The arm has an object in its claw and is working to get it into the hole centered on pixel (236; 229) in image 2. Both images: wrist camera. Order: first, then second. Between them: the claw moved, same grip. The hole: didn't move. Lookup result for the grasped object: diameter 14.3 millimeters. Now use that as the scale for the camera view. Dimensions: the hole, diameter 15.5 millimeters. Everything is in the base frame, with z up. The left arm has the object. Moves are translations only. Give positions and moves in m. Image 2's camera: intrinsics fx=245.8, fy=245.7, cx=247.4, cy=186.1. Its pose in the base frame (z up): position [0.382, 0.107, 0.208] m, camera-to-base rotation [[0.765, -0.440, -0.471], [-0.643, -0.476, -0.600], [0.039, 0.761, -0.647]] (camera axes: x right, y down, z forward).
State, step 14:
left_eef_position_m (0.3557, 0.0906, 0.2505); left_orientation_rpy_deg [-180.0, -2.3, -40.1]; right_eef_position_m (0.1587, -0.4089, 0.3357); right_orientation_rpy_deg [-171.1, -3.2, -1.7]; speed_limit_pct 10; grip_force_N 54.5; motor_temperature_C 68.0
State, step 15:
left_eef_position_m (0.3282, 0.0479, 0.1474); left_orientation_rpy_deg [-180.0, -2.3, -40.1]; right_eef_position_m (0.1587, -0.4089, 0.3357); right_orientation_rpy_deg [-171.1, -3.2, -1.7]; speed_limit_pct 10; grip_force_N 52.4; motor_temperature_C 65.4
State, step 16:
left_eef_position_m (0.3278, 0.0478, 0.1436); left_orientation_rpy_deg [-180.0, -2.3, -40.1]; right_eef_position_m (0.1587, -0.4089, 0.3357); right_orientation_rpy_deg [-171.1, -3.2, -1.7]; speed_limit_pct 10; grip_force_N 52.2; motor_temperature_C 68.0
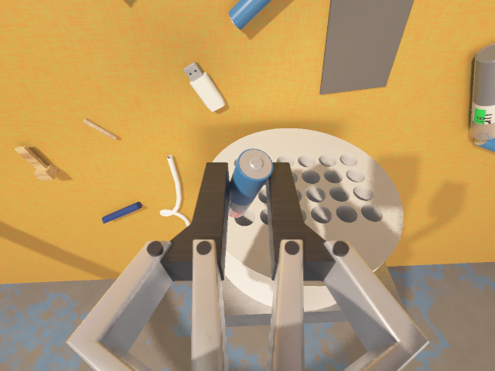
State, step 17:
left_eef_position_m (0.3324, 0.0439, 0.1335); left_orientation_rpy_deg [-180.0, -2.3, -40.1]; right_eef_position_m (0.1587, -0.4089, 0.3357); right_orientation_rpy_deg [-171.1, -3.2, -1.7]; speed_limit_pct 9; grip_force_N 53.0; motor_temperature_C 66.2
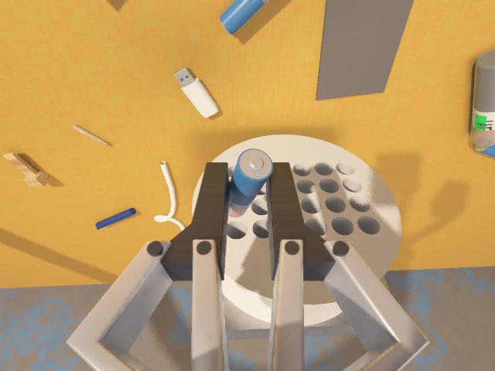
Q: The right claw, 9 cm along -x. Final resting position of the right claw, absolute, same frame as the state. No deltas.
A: (0.0687, -0.4089, 0.3357)
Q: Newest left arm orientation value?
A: [-180.0, -2.3, -40.1]
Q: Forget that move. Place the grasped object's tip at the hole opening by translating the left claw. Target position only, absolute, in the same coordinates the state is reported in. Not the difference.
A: (0.3082, 0.0153, 0.1269)
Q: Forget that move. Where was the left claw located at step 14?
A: (0.3557, 0.0906, 0.2505)
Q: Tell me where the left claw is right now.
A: (0.3324, 0.0439, 0.1335)
